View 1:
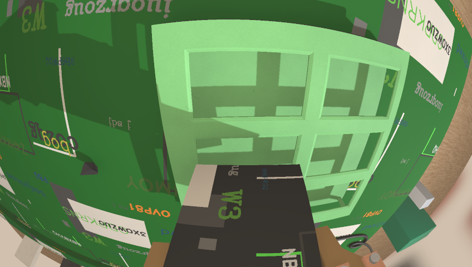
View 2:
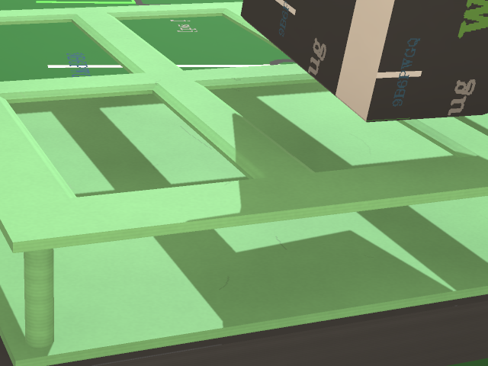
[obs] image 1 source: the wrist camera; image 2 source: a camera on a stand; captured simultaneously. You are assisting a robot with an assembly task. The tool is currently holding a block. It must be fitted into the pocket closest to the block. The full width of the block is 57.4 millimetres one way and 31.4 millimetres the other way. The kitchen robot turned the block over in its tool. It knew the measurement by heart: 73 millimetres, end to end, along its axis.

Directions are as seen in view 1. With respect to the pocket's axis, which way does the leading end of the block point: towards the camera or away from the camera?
Towards
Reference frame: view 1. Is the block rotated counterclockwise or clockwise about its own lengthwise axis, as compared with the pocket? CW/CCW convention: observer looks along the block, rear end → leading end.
Counterclockwise
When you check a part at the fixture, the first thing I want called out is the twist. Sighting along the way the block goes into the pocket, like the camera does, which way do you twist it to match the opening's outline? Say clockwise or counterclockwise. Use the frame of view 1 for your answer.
clockwise
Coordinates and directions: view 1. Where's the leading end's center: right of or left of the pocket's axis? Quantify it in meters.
0.0019 m left
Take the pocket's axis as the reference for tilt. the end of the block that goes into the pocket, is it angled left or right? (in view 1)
right
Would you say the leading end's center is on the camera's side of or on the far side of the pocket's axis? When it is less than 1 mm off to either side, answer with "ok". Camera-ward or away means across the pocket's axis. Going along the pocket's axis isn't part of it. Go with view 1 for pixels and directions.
Far side
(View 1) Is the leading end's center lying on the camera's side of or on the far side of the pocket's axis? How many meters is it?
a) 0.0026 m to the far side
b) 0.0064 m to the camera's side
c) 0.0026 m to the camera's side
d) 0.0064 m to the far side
d
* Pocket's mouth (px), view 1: [247, 162]
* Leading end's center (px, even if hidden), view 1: [248, 183]
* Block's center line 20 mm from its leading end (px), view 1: [246, 210]
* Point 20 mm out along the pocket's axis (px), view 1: [251, 185]
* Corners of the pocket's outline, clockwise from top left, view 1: [195, 140], [298, 136], [289, 179], [201, 184]
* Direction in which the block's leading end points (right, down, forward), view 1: [0.08, -0.52, 0.85]
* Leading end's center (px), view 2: [356, 64]
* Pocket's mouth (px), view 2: [325, 115]
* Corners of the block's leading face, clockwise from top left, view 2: [244, 19], [348, 18], [482, 114], [366, 122]
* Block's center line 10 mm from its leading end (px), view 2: [366, 23]
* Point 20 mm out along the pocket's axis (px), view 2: [332, 29]
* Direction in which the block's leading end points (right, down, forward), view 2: [-0.16, 0.87, 0.46]
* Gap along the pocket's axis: 0.0117 m
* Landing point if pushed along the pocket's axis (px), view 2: [352, 114]
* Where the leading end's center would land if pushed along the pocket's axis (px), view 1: [245, 170]
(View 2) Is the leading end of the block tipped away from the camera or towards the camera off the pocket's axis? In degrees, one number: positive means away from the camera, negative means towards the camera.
6
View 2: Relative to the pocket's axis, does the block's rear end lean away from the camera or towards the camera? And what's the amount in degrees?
6° towards
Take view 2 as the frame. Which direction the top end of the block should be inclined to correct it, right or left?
It should be inclined to the left.
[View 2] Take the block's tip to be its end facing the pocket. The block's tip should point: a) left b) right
b
